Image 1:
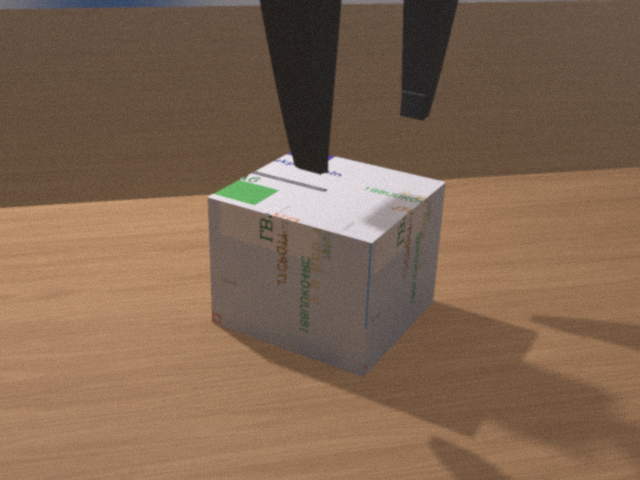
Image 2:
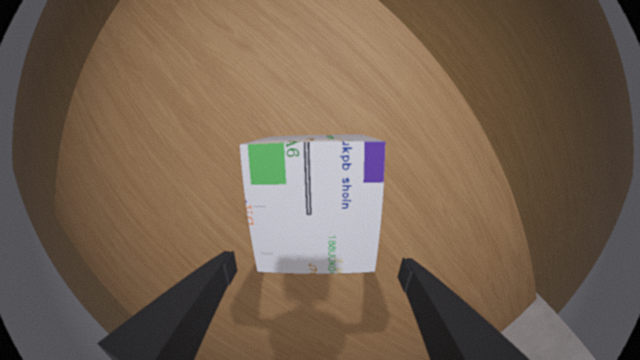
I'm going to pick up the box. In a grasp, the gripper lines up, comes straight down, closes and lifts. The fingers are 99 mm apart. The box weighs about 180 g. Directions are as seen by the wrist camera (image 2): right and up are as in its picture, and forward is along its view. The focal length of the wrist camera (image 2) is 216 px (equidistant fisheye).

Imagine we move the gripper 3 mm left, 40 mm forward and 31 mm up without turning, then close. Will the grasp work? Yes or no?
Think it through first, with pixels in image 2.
Open fingertips: [249, 203] and [380, 208]
Their height above the table: 63 mm
Way in: clear.
The fingers overlap it by 15 mm from their tips.
Width at the pads: 92 mm
Once gripped, the pads press on it head-on.
Weight: about 180 g
Center of mass: [315, 196], 1 mm horizontally from the middle of where it's gripped
The pads can hold that.
Answer: Yes

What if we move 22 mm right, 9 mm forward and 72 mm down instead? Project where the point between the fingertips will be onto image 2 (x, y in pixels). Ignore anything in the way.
[347, 345]

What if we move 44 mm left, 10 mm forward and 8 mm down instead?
[250, 270]

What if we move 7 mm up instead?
[317, 257]

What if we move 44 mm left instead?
[244, 264]

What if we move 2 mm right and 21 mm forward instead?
[321, 256]

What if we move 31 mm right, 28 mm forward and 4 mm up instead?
[362, 246]

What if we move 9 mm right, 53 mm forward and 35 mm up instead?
[329, 199]

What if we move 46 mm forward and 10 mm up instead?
[318, 233]
